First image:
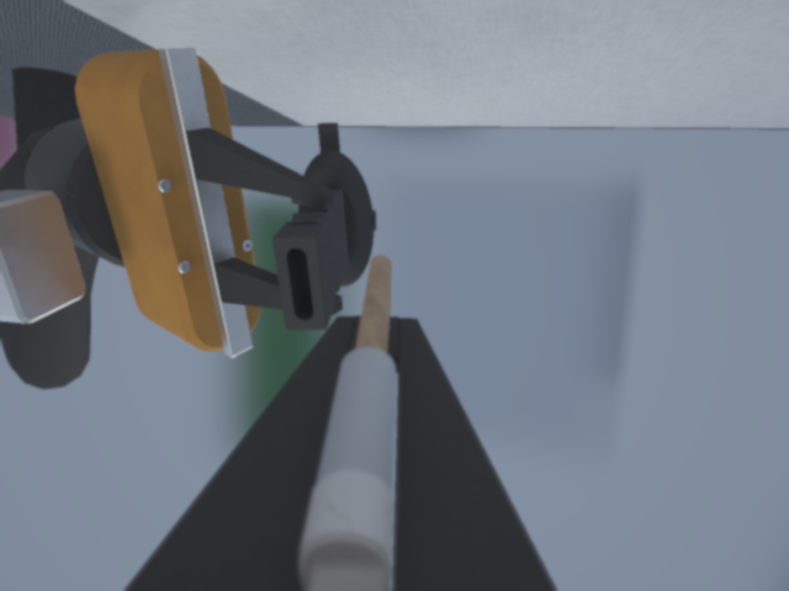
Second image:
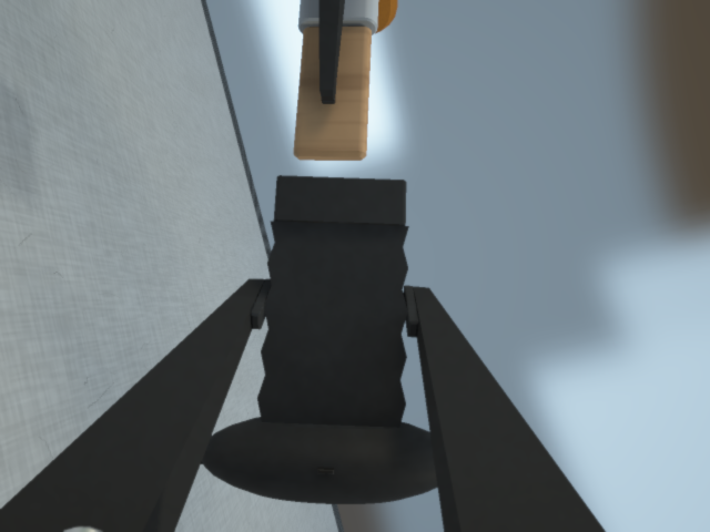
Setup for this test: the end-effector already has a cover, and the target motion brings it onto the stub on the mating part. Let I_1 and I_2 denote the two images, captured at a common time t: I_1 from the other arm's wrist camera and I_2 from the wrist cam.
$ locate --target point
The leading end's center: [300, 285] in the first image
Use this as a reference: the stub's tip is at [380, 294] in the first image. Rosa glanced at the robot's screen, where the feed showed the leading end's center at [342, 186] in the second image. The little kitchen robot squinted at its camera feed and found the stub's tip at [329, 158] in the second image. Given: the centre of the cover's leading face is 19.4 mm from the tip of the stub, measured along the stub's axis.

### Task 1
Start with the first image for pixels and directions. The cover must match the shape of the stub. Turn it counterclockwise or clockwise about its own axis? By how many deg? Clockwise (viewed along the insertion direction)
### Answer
Counterclockwise, 4°
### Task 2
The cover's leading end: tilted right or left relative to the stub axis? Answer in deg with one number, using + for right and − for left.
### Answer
-3
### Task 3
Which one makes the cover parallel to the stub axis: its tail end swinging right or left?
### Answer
Left
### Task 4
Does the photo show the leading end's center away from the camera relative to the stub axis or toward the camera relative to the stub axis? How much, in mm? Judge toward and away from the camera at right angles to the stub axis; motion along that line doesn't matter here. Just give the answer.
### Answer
Away, 13.4 mm
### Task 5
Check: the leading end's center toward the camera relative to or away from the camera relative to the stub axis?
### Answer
Away
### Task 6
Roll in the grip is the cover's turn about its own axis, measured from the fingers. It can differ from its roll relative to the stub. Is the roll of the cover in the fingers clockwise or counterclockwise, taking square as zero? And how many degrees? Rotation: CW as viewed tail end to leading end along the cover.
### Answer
0°
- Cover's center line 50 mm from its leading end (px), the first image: [331, 231]
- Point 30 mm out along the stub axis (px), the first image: [385, 252]
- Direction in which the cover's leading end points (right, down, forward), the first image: [-0.07, 0.43, -0.90]
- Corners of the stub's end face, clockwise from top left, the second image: [297, 156], [361, 157], [361, 160], [298, 160]
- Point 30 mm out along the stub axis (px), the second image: [323, 254]
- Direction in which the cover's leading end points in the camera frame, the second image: [0.04, -0.98, 0.19]
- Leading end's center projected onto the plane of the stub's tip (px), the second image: [346, 114]
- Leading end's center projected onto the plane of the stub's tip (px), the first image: [286, 316]
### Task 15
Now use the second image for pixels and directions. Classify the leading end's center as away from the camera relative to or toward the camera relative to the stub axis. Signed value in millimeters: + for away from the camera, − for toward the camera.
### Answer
-24.9
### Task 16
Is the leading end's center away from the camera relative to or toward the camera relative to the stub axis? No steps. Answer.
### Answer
Toward
